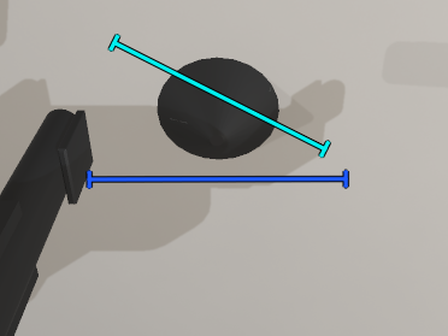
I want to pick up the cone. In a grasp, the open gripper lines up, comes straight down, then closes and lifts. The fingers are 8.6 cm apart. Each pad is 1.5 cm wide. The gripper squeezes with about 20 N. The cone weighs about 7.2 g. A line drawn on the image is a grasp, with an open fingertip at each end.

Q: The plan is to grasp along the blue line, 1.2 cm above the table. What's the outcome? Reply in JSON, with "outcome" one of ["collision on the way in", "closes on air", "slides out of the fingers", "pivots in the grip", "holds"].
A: {"outcome": "closes on air"}
